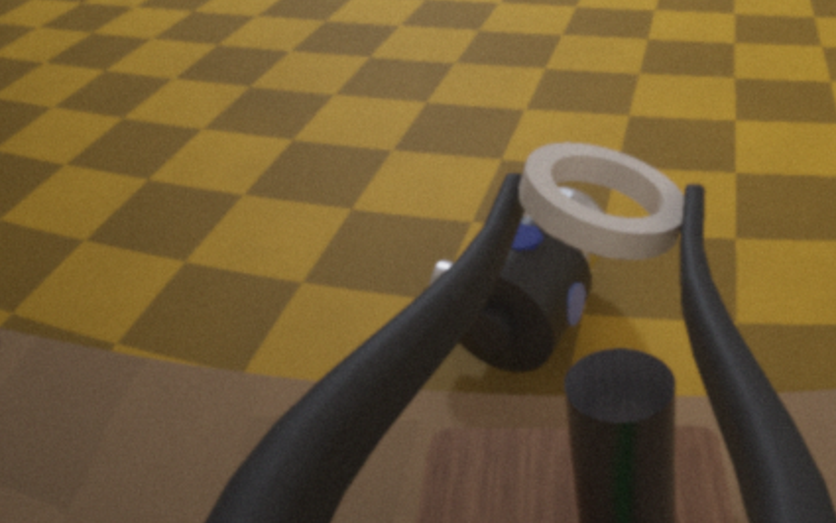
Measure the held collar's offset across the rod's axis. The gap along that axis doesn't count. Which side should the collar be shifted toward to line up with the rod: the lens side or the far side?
the lens side
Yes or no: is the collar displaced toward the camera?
No
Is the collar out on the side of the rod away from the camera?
Yes
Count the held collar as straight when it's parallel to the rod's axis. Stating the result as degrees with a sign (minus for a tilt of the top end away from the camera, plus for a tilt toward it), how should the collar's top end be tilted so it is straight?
+2°
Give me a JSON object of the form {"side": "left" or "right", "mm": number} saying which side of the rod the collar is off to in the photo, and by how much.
{"side": "left", "mm": 2.5}
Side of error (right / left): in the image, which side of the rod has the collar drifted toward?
Left
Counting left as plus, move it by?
-2.5 mm
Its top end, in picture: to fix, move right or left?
left
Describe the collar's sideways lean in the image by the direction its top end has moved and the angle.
Right, 17°
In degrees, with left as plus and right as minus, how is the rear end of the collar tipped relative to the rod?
-17°
